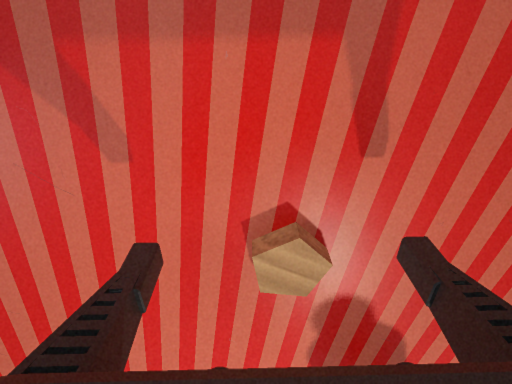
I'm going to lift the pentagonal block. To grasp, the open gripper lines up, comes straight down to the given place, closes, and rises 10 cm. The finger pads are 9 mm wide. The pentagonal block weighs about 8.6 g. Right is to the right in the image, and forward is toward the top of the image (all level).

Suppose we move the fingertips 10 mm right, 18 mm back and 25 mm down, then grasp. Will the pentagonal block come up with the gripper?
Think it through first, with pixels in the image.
Open fingertips: [201, 246] and [387, 242]
Their height above the table: 6 mm
Way in: clear.
The fingers overlap it by 7 mm from their tips.
Width at the pads: 35 mm
Once gripped, the pads press on it about 20° from head-on.
Weight: about 8.6 g
Center of mass: [288, 262], 12 mm horizontally from the middle of where it's gripped
The pads can hold that.
Answer: Yes

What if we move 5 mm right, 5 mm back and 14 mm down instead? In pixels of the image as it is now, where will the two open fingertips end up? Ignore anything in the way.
[182, 240] and [392, 235]

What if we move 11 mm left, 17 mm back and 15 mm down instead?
[153, 260] and [353, 255]
